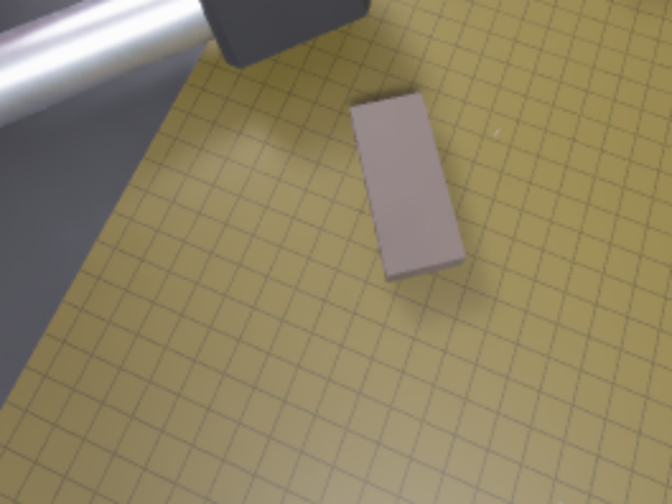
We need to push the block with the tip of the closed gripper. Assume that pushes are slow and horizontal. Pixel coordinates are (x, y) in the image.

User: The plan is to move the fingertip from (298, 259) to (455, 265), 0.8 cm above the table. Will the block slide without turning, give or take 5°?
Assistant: No
